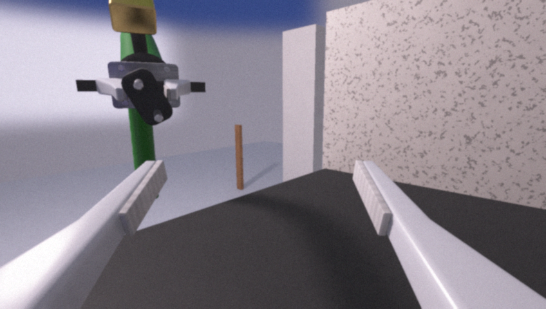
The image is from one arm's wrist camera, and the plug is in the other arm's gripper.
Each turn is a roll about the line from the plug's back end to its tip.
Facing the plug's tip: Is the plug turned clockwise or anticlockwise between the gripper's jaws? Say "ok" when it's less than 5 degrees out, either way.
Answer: anticlockwise
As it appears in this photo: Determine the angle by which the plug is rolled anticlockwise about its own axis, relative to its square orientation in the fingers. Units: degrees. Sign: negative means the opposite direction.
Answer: +26
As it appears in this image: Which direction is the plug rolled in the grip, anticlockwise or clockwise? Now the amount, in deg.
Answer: 26 degrees anticlockwise
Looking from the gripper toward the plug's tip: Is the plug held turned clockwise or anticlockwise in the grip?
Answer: clockwise
